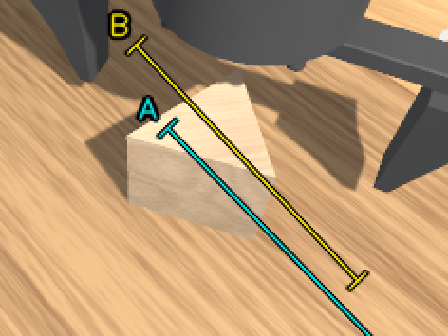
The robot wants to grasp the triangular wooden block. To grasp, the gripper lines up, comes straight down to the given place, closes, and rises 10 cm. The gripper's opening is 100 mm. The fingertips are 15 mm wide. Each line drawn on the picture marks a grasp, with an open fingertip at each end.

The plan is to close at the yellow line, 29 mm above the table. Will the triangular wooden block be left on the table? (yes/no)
no
